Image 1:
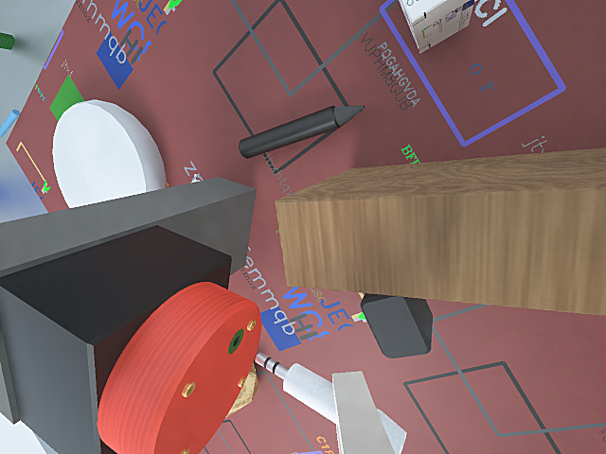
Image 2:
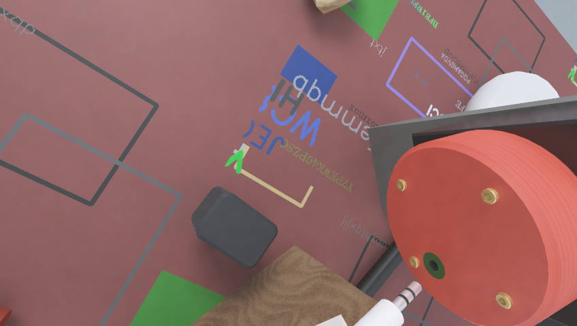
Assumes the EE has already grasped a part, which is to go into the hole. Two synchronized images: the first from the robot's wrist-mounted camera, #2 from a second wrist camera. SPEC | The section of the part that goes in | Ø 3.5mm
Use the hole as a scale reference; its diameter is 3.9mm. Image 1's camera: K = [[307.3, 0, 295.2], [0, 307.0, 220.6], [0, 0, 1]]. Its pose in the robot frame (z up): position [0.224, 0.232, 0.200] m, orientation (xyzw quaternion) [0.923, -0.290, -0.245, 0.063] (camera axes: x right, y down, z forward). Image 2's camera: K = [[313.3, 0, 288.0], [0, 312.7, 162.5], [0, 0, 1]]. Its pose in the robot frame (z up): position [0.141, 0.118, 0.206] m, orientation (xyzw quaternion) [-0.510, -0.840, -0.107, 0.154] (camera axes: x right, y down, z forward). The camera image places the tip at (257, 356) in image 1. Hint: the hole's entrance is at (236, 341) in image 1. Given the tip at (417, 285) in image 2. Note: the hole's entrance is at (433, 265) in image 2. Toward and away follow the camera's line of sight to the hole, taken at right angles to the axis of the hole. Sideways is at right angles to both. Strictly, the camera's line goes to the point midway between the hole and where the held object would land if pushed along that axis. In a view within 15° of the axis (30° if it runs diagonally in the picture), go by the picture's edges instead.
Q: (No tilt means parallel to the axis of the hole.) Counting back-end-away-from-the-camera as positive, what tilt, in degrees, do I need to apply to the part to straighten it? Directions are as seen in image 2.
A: 4 degrees

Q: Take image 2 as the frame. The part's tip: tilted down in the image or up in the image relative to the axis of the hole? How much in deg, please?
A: 14 deg up

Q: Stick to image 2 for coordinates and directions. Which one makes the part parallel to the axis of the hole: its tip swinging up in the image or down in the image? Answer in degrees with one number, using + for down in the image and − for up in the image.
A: 14

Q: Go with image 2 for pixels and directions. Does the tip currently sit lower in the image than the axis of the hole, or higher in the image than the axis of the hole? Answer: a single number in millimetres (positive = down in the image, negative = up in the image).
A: 3.3

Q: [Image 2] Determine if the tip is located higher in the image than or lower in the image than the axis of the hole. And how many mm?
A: 3.3 mm lower

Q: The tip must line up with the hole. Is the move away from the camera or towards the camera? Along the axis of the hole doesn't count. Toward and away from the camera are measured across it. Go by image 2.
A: away
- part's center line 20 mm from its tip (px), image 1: (307, 386)
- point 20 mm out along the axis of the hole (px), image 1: (285, 367)
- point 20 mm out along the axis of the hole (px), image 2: (387, 286)
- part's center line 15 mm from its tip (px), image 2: (389, 313)
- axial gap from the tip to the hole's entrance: 10.6 mm
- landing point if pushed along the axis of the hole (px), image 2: (442, 273)
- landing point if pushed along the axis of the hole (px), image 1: (231, 342)
